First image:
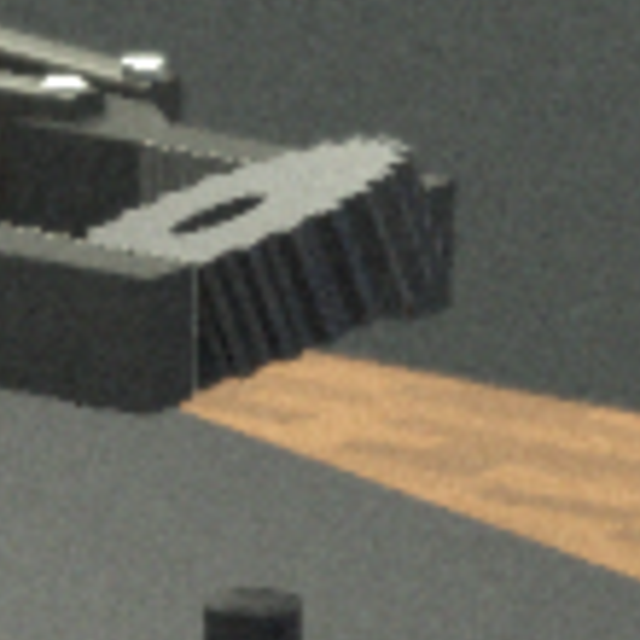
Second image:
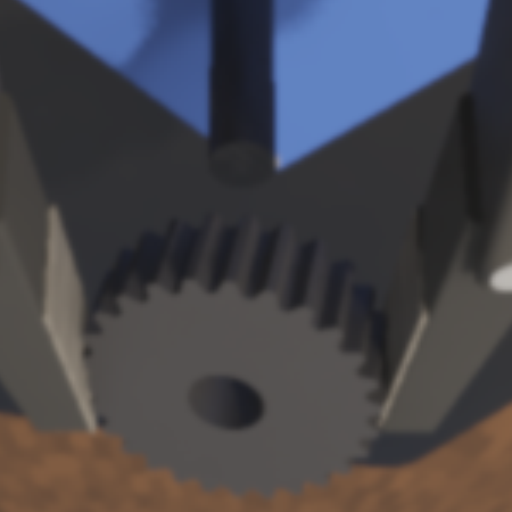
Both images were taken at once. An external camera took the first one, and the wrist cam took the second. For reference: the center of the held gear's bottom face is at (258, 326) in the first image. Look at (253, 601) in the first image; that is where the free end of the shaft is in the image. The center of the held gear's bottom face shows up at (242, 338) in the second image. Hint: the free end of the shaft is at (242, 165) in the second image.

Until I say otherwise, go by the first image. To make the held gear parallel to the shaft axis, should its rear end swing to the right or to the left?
Right
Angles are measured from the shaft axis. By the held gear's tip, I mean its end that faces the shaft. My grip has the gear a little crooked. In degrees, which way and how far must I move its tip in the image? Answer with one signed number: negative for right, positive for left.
21°
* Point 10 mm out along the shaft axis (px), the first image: (255, 504)
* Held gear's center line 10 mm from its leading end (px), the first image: (225, 233)
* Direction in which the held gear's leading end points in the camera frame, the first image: [0.33, 0.94, 0.08]
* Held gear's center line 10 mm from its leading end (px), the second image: (229, 391)
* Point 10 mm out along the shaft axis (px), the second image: (242, 224)
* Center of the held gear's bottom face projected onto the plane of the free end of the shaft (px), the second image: (242, 165)
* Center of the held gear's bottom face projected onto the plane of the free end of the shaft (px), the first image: (253, 601)
